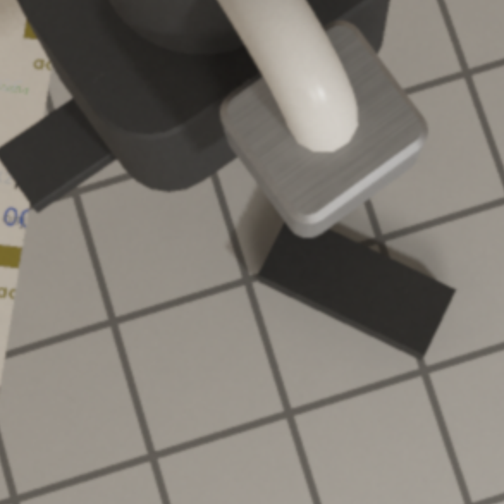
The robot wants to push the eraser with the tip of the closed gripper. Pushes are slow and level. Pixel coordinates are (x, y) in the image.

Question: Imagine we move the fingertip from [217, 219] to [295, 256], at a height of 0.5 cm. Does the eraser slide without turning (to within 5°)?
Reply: Yes

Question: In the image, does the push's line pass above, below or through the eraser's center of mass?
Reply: Through it

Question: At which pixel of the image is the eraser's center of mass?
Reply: [356, 285]

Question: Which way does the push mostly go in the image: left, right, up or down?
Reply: right
